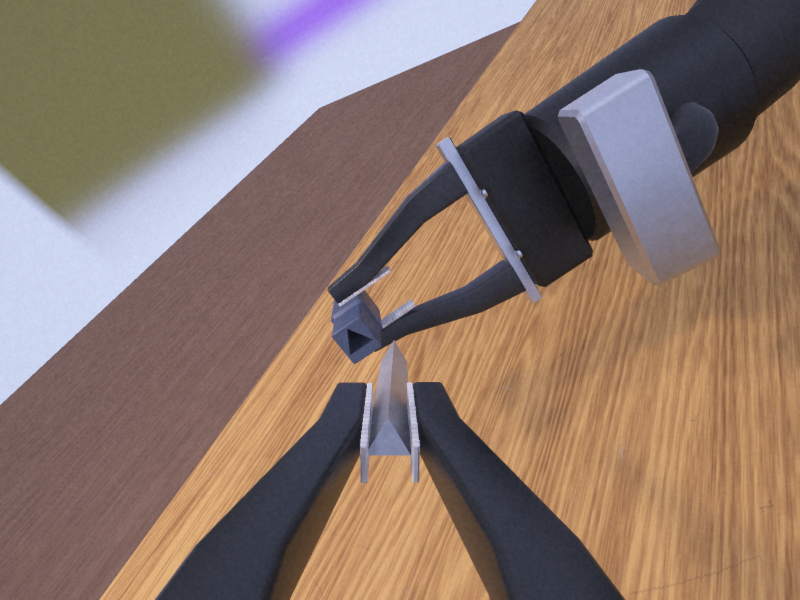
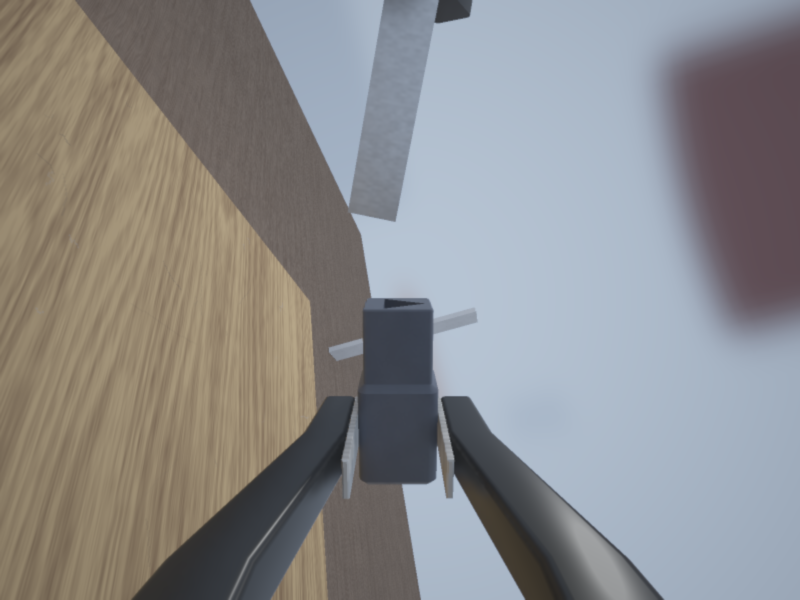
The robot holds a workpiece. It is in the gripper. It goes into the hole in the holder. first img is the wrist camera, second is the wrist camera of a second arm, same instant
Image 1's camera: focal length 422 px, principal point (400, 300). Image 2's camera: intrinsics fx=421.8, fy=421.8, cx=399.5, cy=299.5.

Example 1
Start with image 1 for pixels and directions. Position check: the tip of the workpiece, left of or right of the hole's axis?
Right
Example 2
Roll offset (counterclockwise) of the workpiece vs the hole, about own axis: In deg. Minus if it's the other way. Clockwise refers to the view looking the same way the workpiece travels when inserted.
-34.4
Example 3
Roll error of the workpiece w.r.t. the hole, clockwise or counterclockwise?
Clockwise
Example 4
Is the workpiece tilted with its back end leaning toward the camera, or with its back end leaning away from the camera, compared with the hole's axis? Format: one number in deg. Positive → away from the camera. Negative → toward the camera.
-10.0
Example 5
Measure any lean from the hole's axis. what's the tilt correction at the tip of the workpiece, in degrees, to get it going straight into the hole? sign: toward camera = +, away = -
+10.0°
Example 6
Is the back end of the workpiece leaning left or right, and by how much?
Left, 5.1°
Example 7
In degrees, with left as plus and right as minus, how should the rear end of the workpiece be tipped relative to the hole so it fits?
-5.1°
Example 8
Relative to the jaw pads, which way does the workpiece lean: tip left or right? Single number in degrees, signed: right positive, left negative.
1.7
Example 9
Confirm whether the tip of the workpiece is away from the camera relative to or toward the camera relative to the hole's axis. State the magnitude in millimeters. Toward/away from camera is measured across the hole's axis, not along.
Toward, 2.2 mm
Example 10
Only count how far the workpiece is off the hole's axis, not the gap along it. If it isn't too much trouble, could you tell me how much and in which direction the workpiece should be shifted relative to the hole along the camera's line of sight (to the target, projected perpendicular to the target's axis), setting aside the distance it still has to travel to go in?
2.2 mm away from the camera
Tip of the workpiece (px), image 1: (394, 354)
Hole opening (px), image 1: (356, 341)
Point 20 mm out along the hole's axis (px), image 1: (357, 361)
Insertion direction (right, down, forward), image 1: [-0.10, -0.31, 0.95]
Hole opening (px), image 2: (398, 303)
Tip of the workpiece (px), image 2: (373, 217)
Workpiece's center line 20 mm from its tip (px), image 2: (391, 119)
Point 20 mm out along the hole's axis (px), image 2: (398, 224)
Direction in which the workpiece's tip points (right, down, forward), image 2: [-0.20, 0.96, 0.20]
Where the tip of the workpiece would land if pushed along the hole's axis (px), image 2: (374, 315)
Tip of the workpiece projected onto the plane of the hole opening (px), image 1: (389, 333)
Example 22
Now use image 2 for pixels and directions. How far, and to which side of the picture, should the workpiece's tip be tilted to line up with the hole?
11.2° to the right
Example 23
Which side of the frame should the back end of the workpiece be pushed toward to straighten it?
Left
